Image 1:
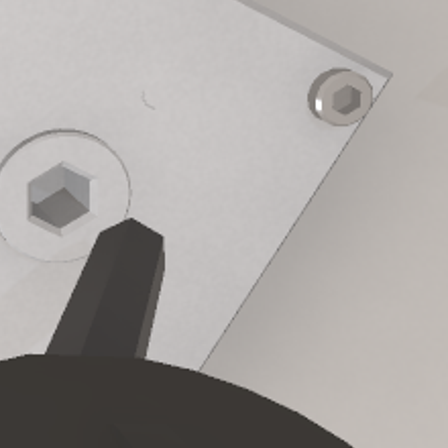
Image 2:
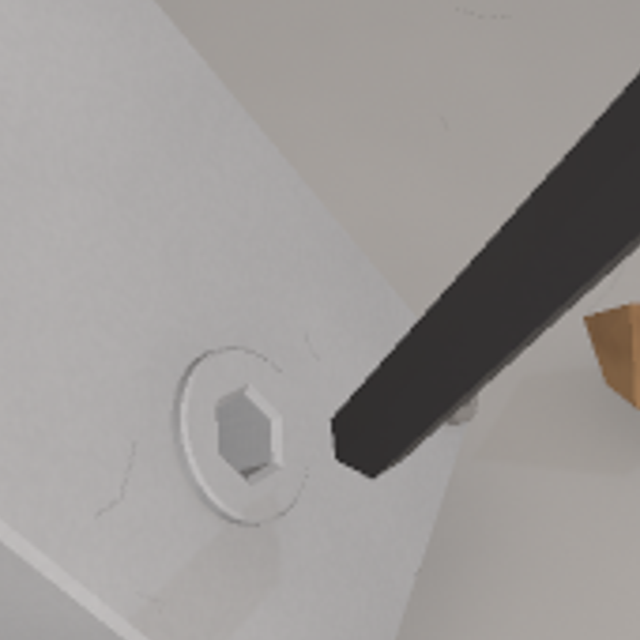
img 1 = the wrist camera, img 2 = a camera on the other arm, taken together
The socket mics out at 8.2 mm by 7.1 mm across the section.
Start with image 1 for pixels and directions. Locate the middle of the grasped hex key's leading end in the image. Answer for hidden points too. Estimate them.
[132, 249]

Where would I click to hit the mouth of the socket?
[63, 199]

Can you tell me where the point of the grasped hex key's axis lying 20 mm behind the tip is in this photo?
[113, 306]

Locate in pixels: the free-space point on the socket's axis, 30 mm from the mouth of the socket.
[178, 314]

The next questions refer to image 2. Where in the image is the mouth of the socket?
[250, 434]

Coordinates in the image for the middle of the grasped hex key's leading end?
[365, 441]

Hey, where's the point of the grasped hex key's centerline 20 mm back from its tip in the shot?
[458, 348]

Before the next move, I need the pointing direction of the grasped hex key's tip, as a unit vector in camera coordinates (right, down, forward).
[-0.32, 0.28, 0.90]

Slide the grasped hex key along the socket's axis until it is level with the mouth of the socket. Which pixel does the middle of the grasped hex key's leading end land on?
[280, 462]

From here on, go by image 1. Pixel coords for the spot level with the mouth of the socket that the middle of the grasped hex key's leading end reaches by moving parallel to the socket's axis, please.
[94, 214]

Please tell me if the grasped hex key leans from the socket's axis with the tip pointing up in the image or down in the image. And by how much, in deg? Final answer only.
5 deg down

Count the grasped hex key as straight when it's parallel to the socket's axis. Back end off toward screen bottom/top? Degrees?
Toward screen top, 5°

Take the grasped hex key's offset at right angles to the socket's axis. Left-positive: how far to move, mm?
4.0 mm

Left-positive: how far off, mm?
-4.0 mm

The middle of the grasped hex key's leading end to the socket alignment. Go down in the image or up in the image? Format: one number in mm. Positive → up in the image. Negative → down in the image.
+1.9

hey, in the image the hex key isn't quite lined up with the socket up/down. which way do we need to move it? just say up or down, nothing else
up

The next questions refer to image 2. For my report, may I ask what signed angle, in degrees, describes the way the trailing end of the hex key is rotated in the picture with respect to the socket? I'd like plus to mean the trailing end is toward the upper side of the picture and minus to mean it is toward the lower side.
+16°

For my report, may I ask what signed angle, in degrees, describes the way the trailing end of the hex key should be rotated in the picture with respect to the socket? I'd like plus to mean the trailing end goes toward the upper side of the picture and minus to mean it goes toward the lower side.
-16°
